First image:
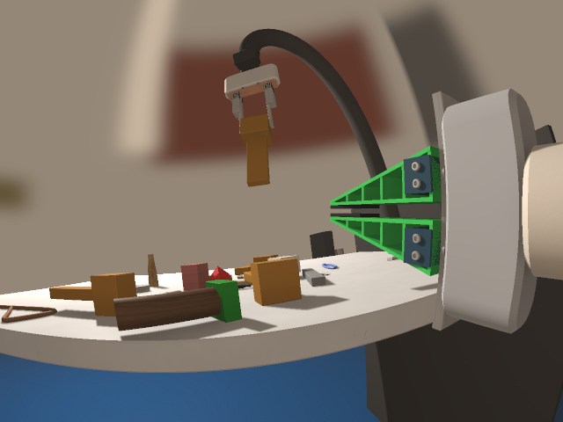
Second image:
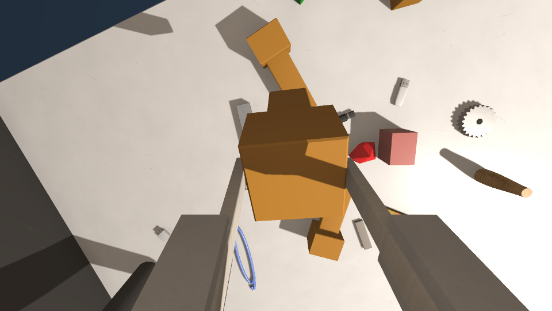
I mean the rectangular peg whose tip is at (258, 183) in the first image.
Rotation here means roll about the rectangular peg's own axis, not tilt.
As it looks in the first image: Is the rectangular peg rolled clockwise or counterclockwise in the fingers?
Clockwise

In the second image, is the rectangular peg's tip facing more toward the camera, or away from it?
Away
